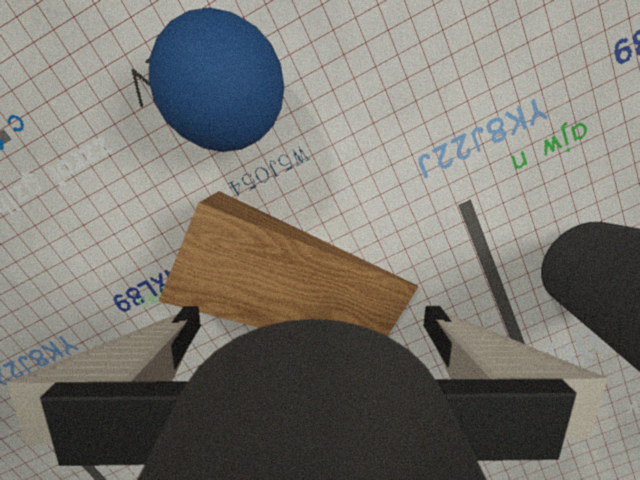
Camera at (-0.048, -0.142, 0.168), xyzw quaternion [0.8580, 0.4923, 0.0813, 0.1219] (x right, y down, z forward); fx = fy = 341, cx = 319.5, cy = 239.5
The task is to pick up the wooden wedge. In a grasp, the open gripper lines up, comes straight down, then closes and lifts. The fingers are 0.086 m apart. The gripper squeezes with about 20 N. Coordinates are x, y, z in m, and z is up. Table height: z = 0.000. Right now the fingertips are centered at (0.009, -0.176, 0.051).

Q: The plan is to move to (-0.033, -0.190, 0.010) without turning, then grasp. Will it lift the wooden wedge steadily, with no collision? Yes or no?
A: No
